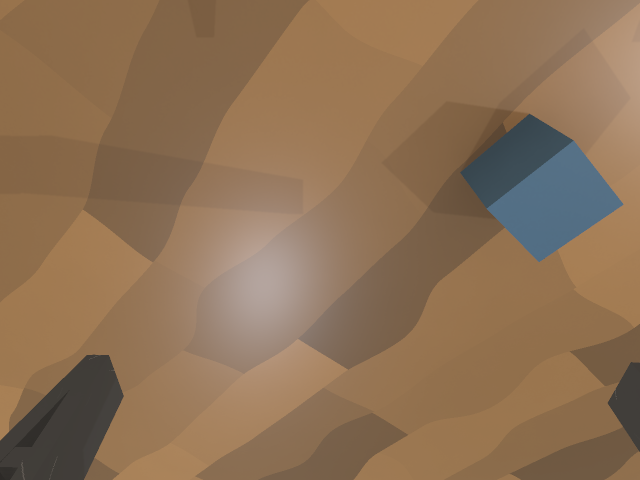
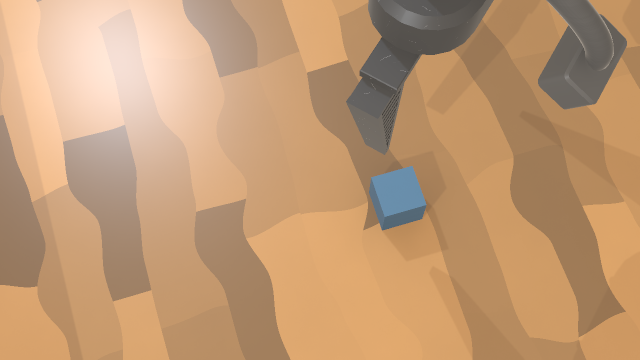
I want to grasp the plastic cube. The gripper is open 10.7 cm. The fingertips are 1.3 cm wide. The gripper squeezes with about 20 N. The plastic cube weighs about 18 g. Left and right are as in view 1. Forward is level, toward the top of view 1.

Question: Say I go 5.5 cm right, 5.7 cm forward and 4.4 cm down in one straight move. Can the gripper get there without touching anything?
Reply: Yes
